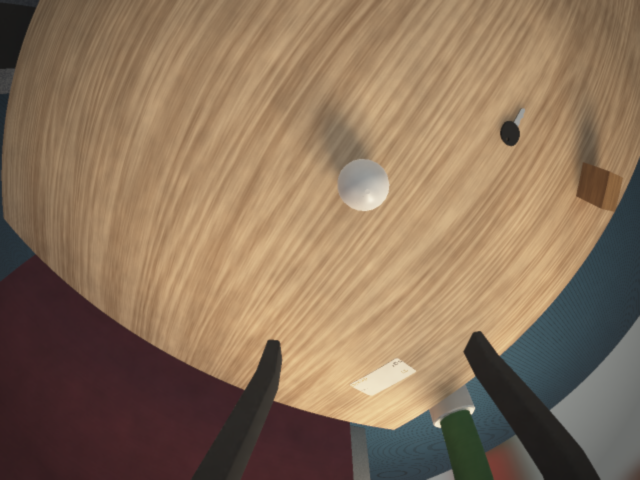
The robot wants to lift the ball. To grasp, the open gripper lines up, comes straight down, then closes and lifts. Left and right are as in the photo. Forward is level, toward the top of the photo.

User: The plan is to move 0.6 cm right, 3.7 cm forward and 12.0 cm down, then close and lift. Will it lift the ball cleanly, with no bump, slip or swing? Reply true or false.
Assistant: true

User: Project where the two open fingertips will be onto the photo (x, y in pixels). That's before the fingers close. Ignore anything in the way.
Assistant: (307, 191) and (416, 195)

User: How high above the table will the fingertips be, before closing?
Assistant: 2.4 cm
